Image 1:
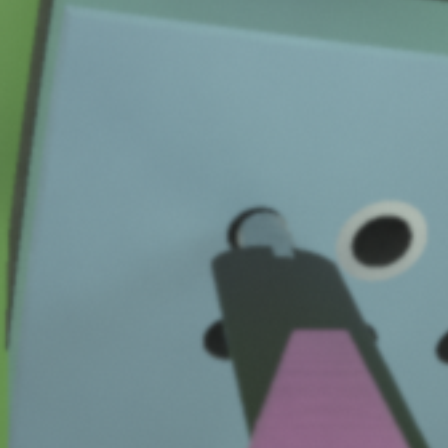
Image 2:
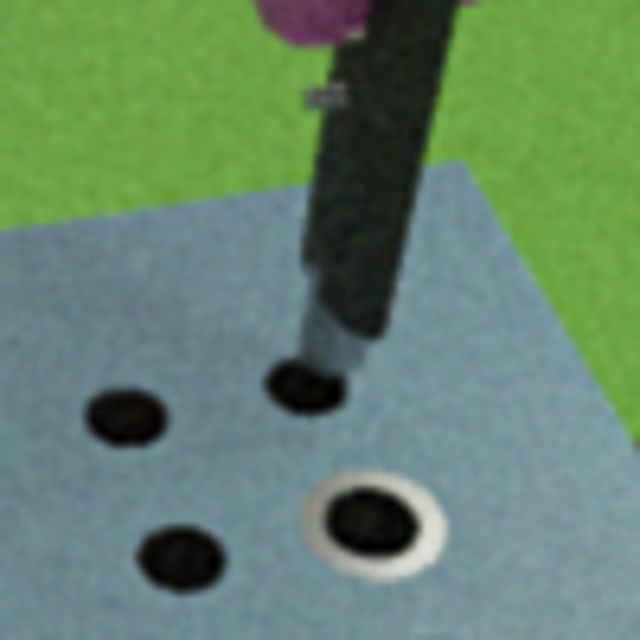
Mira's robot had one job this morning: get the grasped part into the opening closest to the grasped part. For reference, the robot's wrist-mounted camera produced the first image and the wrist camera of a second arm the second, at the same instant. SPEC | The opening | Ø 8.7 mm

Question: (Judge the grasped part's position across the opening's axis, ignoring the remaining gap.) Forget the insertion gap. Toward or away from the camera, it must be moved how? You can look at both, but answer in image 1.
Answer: Away from the camera
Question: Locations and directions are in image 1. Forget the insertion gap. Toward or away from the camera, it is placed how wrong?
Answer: Too much toward the camera
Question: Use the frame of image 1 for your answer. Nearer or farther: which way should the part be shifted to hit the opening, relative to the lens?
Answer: Farther
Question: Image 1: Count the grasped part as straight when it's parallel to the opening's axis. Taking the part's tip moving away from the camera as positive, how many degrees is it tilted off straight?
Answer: 3°
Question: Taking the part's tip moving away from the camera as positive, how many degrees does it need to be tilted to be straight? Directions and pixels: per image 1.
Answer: -3°
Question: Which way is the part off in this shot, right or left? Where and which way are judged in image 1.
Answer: It's off to the right.
